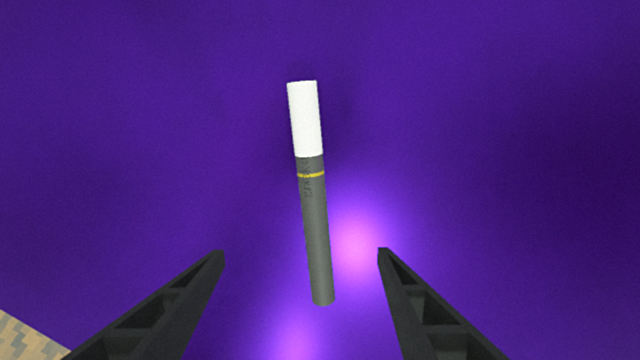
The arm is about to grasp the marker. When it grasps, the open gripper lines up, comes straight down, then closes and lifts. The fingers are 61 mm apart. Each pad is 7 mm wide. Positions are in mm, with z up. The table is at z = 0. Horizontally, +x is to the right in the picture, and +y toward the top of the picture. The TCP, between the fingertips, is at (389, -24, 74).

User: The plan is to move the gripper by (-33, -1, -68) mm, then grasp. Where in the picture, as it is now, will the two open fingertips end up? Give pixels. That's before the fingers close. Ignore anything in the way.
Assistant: (207, 200) and (305, 198)

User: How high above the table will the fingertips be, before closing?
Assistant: 5 mm

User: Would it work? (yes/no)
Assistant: no

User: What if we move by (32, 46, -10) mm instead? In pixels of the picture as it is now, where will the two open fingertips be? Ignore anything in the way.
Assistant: (305, 138) and (463, 135)

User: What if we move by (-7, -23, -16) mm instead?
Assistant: (226, 282) and (354, 280)

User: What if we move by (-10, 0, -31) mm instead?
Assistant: (224, 224) and (345, 222)

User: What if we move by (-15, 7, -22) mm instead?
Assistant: (205, 220) and (337, 217)
